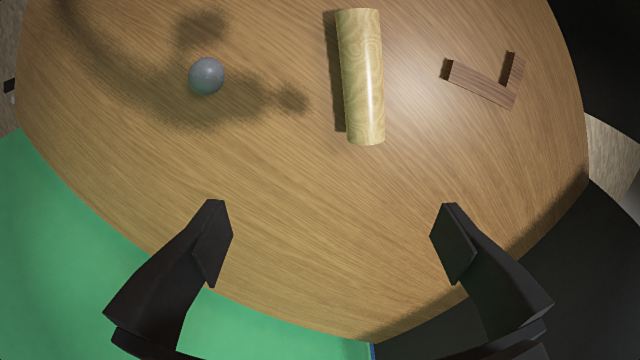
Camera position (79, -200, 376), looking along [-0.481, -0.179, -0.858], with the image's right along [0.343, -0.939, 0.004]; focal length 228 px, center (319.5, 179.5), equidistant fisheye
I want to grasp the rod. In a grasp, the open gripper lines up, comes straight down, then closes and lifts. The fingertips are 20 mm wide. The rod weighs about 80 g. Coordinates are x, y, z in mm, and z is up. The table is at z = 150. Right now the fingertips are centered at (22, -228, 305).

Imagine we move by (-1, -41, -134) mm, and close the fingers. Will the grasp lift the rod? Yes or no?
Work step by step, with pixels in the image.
Open fingertips: (318, 138) and (408, 142)
Their height above the table: 22 mm
Way in: clear.
The fingers overlap it by 16 mm from their tips.
Width at the pads: 37 mm
Once gripped, the pads press on it about 15° from head-on.
Weight: about 80 g
Center of mass: (362, 76), 57 mm horizontally from the middle of where it's gripped
The pads can hold that.
Answer: Yes

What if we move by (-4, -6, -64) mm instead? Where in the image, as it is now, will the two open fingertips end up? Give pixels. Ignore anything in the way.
(268, 163) and (400, 166)

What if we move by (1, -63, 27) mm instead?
(372, 302) and (525, 271)
